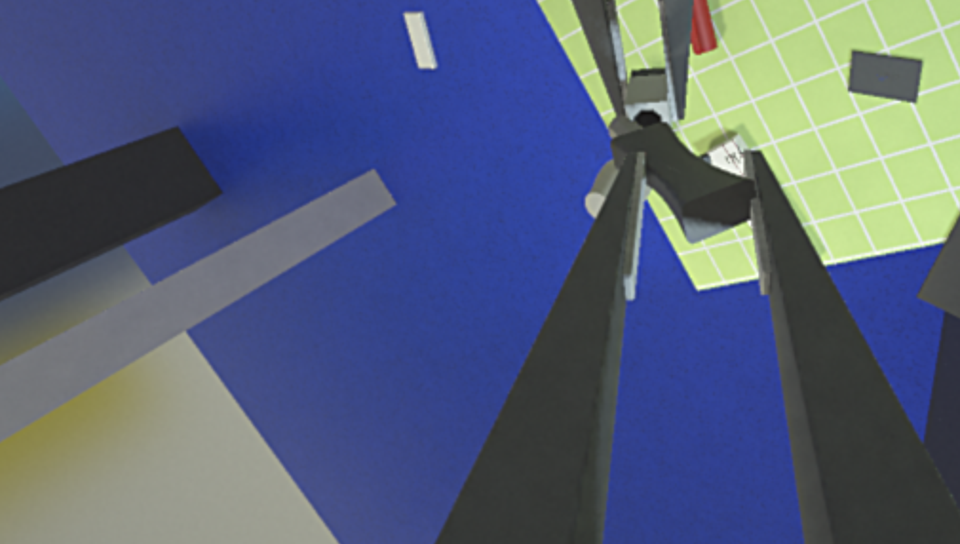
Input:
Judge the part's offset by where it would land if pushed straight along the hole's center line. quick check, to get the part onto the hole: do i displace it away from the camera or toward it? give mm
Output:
toward the camera, 1.9 mm

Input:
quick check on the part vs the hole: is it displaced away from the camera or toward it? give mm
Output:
away from the camera, 1.9 mm

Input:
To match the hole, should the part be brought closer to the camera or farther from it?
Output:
Closer

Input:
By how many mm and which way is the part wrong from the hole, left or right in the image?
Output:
7.2 mm left

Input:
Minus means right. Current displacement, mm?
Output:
7.2 mm

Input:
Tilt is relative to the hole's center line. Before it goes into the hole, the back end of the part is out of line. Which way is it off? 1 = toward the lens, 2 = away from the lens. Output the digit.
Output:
1

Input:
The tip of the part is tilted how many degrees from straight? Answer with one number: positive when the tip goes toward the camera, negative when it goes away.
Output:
-16.1°

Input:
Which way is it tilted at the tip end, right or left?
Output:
left

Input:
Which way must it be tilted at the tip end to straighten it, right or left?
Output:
right

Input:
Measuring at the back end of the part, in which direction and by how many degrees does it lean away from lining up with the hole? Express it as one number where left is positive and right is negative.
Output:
-22.7°
